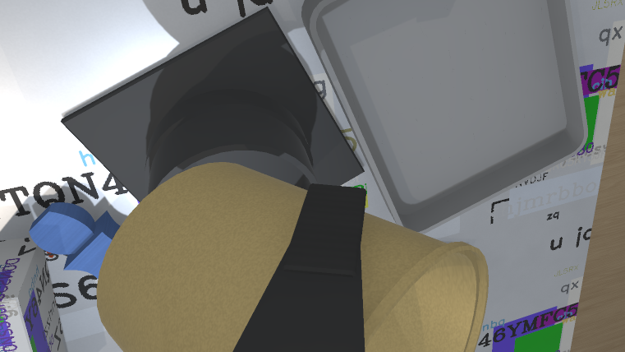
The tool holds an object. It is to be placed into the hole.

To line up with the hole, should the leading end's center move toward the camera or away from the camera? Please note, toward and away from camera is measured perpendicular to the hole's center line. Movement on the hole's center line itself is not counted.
away
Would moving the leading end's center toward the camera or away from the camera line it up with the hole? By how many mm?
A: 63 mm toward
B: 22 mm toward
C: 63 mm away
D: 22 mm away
D
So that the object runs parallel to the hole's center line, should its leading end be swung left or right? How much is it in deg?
right, 34°
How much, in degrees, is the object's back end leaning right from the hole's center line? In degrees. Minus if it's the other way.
34
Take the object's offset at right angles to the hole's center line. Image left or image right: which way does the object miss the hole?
Image left
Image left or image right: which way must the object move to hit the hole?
Image right
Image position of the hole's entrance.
[239, 219]
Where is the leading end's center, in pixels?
[198, 255]
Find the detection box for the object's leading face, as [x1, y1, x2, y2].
[96, 162, 273, 350]
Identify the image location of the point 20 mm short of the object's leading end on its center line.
[246, 288]
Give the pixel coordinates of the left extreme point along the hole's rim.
[153, 231]
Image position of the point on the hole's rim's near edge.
[234, 150]
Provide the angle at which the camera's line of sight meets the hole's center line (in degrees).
36°
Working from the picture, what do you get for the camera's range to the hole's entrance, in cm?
20.4 cm
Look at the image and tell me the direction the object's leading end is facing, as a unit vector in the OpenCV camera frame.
[-0.80, -0.30, 0.52]
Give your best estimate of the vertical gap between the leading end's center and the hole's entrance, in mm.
43 mm
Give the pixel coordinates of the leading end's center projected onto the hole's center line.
[251, 304]
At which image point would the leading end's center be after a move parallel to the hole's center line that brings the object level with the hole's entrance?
[196, 173]
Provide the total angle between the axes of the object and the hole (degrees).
34°
